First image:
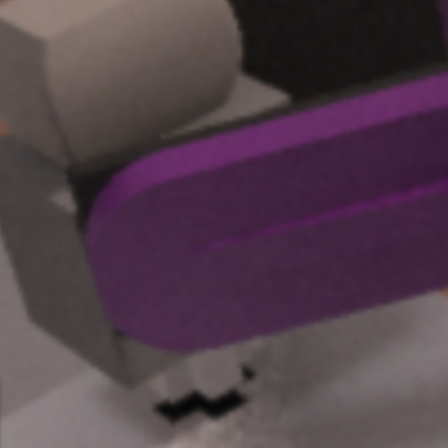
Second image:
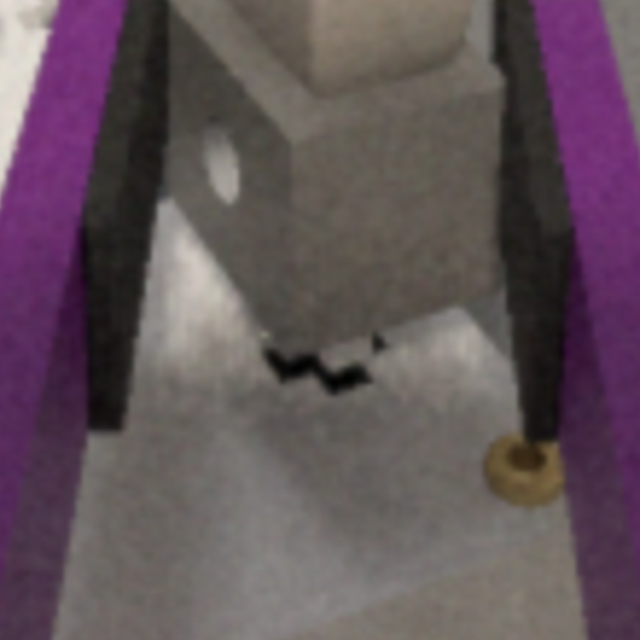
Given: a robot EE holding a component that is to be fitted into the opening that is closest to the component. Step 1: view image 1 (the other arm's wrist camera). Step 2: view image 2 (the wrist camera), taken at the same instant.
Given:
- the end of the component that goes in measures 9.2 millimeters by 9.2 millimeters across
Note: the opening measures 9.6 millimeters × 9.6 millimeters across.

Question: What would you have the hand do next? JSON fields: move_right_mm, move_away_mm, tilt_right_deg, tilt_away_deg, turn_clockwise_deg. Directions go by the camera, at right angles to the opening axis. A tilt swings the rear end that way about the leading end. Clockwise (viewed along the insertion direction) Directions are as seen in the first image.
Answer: {"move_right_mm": -0.2, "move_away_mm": 0.1, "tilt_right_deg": 0, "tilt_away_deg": 0, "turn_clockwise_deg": 0}

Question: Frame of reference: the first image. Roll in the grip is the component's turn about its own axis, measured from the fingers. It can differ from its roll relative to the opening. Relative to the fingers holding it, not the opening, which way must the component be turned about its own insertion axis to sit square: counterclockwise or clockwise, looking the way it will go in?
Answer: Clockwise

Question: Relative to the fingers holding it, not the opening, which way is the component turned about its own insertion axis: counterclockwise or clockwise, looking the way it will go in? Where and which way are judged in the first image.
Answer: Counterclockwise

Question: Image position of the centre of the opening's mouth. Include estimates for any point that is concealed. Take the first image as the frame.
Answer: (204, 391)

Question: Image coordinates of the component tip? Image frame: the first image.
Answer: (201, 373)

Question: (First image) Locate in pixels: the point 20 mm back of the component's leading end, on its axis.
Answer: (147, 188)

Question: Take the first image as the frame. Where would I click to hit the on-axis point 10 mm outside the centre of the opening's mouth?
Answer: (179, 302)

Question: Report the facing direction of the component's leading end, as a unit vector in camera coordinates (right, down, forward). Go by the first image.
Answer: [0.22, 0.79, 0.58]

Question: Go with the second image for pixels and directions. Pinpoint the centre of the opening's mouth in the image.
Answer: (324, 350)

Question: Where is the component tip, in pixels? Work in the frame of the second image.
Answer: (324, 330)

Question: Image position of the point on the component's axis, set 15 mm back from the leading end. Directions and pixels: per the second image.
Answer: (328, 168)

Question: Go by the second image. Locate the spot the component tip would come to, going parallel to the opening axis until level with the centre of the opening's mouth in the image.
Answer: (323, 351)

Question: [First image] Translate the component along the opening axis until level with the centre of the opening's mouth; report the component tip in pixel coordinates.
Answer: (206, 391)

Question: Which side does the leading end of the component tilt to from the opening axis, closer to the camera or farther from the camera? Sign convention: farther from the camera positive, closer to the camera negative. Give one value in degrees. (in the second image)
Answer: 0

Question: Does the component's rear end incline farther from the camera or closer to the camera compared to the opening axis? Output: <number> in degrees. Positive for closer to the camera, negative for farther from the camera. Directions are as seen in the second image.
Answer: 0
